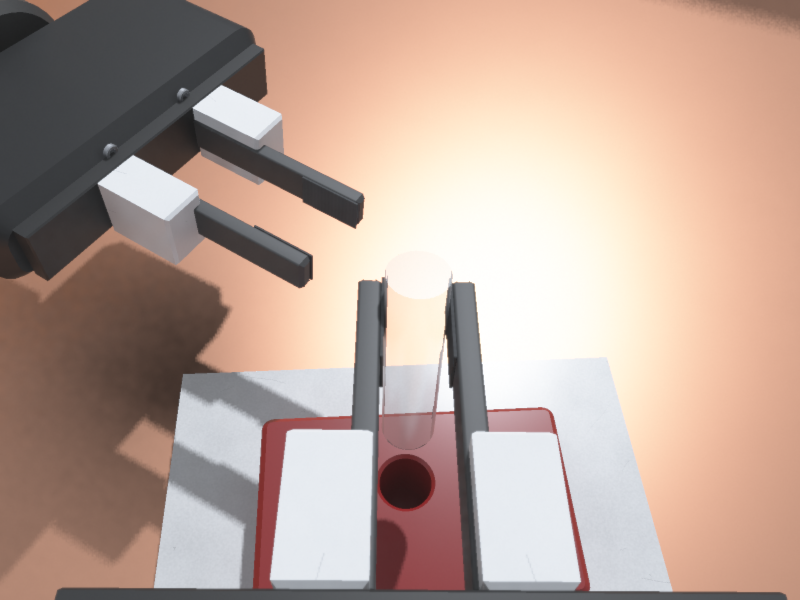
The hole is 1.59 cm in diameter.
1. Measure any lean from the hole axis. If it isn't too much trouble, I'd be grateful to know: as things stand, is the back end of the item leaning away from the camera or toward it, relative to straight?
Away
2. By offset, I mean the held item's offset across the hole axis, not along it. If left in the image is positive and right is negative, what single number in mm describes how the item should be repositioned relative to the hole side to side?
-0.8 mm
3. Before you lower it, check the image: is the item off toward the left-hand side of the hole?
Yes
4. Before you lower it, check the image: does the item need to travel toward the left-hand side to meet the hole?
No
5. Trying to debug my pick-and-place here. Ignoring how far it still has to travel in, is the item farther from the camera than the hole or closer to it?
Farther
